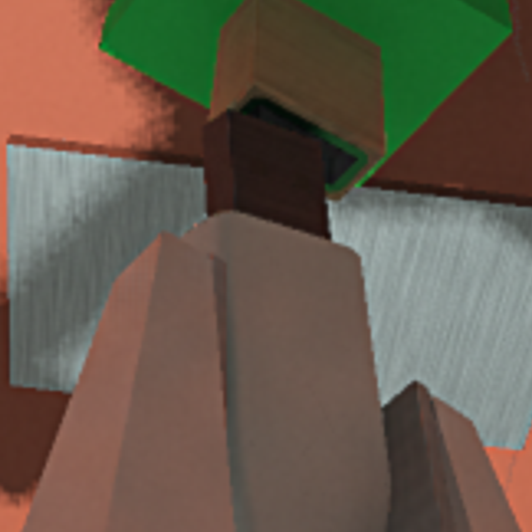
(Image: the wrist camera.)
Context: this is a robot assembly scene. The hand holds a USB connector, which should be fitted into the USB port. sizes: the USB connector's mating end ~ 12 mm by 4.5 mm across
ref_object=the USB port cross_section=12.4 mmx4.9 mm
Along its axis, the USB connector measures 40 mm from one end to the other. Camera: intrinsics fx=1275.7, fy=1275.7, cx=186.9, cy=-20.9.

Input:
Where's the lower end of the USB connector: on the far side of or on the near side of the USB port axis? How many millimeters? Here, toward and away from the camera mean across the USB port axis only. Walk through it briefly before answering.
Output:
Tip at (261, 133), USB port at (296, 145)
Gap along the axis ≈ 2.2 mm
Pushed straight in, it lands at (262, 119)
Its miss has a component of 24.2 px to the near side
Scale that way ≈ 7.43 px/mm
Offset = 24.2 / 7.43 = 3.3 mm
Answer: Near side, 3.3 mm
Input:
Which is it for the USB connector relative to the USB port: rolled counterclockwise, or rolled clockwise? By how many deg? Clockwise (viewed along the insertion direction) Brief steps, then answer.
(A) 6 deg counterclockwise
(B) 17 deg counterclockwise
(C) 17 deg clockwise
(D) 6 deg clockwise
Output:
Across its tip, its midline runs from (213, 116) to (306, 149)
Matched to the USB port, that would run from (210, 119) to (310, 147)
So it's rolled about 6° clockwise
Answer: D
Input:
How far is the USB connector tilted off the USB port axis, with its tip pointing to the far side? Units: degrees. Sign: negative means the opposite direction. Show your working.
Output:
If it were straight, the USB connector would be seen about 41° from end-on
It's seen about 60° from end-on
Its tail end leans 60 - 41 = 19° to the far side, so its tip points to the near side
Answer: -19
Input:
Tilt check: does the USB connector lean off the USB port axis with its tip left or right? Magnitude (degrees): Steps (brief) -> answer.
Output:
Tip at (261, 133)
30 mm back along its center line: (288, 436)
If it were straight, that would be at (242, 379)
The difference has a component of 48.8 px right
At about 12.07 px/mm, that's 48.8 / 12.07 = 4.0 mm
Its tail end leans asin(4.0 / 30) = 8° that way, so its tip points left
Answer: Left, 8 deg
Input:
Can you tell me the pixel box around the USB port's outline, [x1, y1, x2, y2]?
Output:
[232, 103, 359, 186]
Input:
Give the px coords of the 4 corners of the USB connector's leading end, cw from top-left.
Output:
(199, 126), (227, 106), (321, 140), (292, 158)
